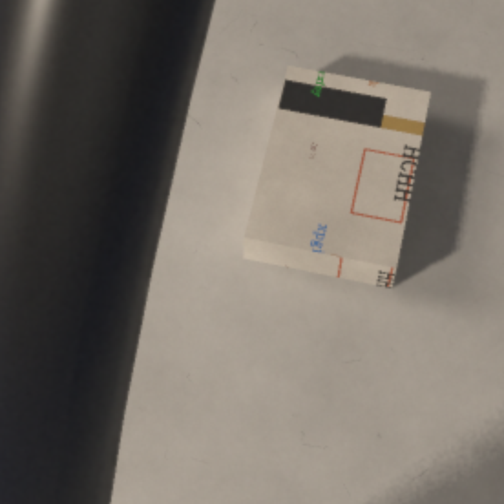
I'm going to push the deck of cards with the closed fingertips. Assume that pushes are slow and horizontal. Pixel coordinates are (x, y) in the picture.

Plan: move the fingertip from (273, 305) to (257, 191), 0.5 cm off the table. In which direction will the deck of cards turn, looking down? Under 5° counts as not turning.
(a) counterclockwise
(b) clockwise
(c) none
b
